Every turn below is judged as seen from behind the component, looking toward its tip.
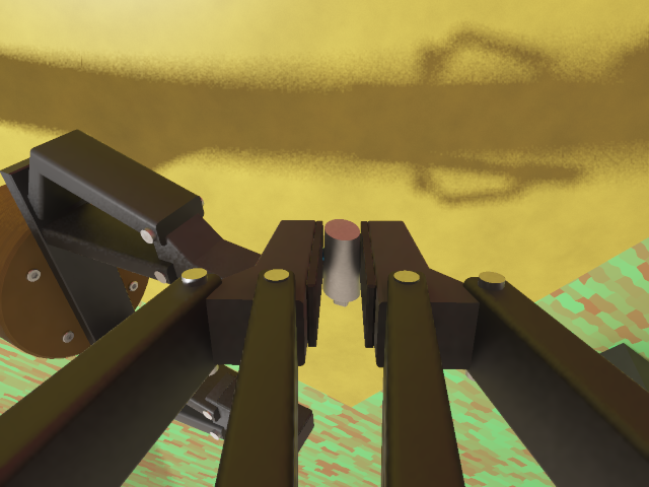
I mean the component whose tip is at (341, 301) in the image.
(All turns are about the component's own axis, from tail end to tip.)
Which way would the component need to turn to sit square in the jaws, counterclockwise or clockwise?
counterclockwise
